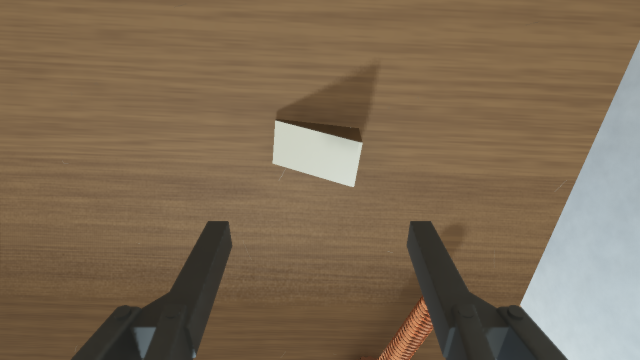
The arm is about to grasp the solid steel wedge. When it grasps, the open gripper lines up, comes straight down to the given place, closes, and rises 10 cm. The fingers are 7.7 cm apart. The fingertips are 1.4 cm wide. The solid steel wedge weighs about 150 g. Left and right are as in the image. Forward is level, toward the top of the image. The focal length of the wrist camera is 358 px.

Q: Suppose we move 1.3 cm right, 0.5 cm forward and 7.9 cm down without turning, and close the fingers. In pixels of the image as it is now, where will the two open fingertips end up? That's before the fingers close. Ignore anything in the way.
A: [277, 148] and [402, 148]

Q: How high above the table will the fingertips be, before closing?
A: 0.6 cm

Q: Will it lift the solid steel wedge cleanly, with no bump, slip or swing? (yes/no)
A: no
